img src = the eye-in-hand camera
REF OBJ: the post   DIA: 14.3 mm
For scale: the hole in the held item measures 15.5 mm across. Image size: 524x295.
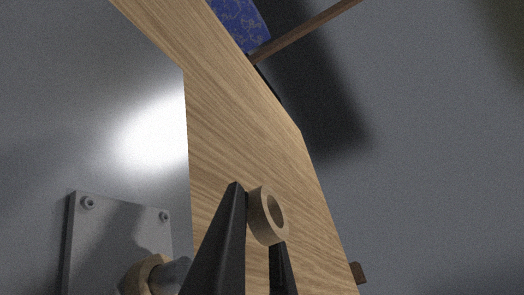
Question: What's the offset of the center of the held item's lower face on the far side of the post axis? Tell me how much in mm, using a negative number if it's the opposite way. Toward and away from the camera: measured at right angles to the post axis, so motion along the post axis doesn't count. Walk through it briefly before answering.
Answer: Leading end at [258, 218], post at [186, 272]
Gap along the axis ≈ 37.1 mm
Pushed straight on, it lands at [193, 244]
Its miss has a component of 13.9 px farther from the camera
Scale that way ≈ 1.4 px/mm
Offset = 13.9 / 1.4 = 9.9 mm
Answer: 9.9

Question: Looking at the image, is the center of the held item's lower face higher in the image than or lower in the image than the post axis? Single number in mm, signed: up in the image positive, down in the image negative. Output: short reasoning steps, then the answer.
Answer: Leading end at [258, 218], post at [186, 272]
Gap along the axis ≈ 37.1 mm
Pushed straight on, it lands at [193, 244]
Its miss has a component of 23.9 px up in the image
Scale that way ≈ 2.24 px/mm
Offset = 23.9 / 2.24 = 10.7 mm
Answer: 10.7

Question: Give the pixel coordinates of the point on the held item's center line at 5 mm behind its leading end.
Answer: [267, 214]

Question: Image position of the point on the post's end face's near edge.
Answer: [175, 277]

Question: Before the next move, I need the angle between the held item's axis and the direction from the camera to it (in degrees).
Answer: 67

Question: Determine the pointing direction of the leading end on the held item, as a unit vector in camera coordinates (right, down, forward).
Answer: [-0.86, 0.42, 0.28]

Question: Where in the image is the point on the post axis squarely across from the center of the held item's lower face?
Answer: [258, 246]
